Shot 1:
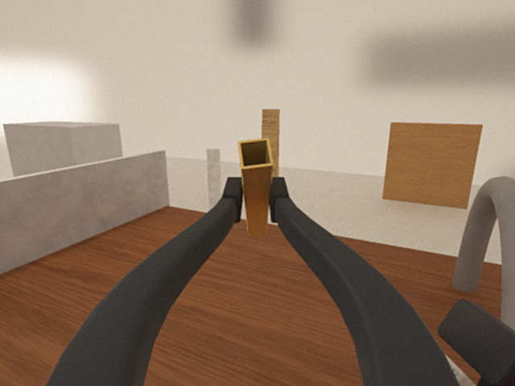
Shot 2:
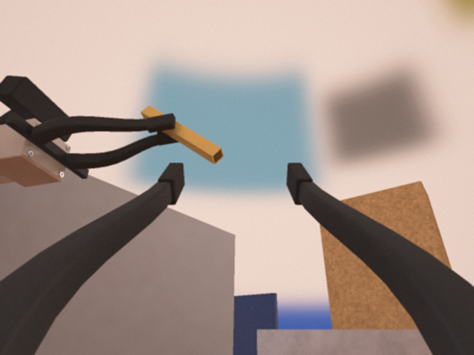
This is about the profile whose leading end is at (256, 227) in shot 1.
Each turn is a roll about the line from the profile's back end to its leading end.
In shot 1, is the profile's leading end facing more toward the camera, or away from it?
Away
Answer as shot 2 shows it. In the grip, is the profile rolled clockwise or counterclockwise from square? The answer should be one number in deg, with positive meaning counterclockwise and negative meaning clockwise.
-8
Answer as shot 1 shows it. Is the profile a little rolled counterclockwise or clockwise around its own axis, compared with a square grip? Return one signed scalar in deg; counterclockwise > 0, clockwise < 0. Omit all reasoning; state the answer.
+8
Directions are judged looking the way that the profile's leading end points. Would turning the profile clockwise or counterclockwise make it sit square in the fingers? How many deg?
Clockwise, 8°
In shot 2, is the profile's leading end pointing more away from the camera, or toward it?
Toward
